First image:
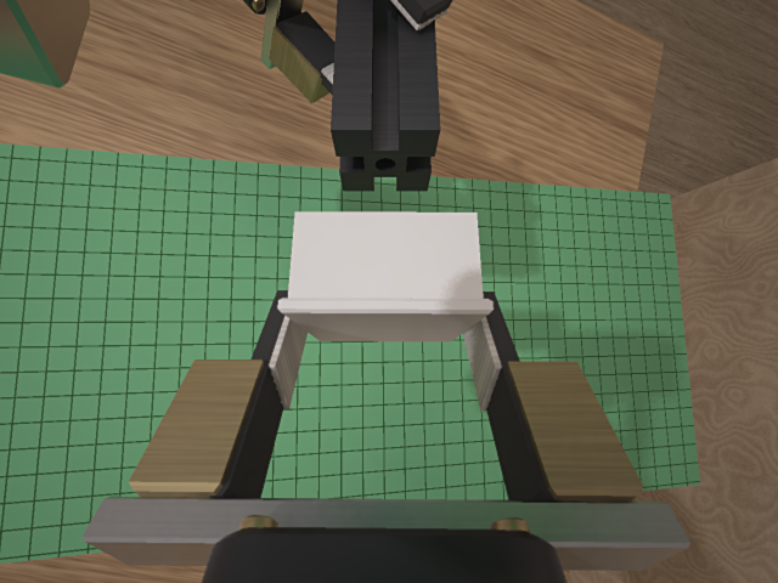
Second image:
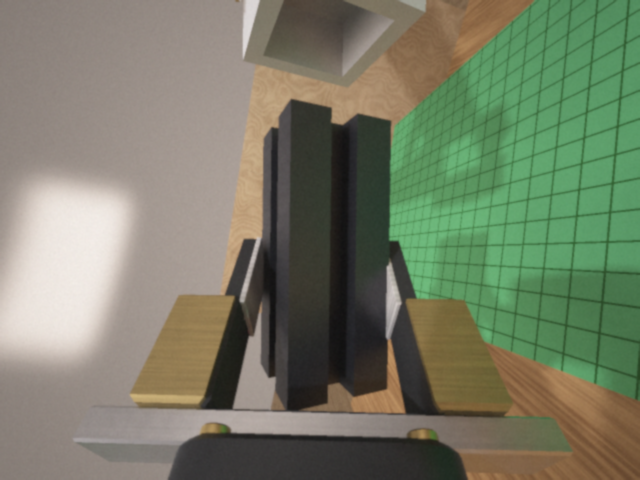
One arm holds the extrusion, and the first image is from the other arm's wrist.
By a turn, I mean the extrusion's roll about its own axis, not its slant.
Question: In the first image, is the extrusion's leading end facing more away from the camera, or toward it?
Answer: Toward
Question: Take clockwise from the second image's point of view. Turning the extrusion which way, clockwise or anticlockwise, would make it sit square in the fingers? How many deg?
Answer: Anticlockwise, 24°
